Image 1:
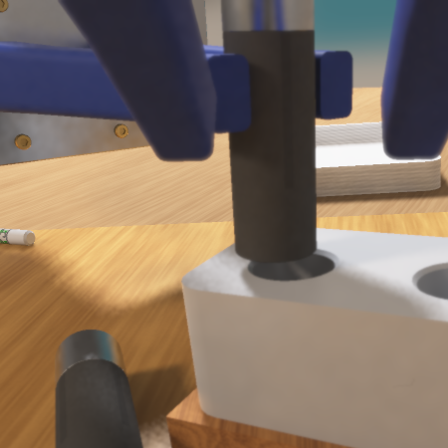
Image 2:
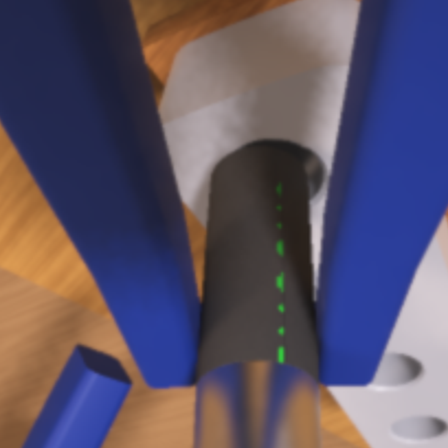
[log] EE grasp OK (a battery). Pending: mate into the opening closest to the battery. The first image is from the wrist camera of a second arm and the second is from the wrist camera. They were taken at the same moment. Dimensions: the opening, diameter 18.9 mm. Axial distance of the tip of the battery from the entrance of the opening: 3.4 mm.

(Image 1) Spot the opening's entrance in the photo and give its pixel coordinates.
[293, 263]

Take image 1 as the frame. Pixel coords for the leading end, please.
[276, 250]

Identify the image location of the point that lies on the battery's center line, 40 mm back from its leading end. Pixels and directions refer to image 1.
[269, 62]

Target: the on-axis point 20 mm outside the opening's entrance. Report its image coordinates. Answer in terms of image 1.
[286, 176]

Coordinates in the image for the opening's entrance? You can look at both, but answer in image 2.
[275, 179]

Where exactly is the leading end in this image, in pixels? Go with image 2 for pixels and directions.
[259, 181]

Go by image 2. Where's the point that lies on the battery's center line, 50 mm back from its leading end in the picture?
[257, 417]

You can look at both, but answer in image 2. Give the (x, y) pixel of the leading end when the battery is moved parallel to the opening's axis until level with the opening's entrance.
[260, 170]

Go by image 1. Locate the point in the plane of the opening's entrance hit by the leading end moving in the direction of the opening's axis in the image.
[277, 264]

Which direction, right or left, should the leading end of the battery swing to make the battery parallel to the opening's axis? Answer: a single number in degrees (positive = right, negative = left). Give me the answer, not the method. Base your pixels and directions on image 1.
3

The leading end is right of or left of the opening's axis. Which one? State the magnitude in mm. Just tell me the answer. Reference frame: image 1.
Left, 3.6 mm

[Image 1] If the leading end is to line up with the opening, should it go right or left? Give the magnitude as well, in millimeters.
Right, 3.6 mm

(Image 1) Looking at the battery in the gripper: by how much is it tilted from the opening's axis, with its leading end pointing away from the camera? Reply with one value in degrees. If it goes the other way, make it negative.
-1

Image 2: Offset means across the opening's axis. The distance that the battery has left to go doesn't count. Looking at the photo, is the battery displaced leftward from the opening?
Yes

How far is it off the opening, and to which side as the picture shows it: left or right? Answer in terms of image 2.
2.9 mm to the left
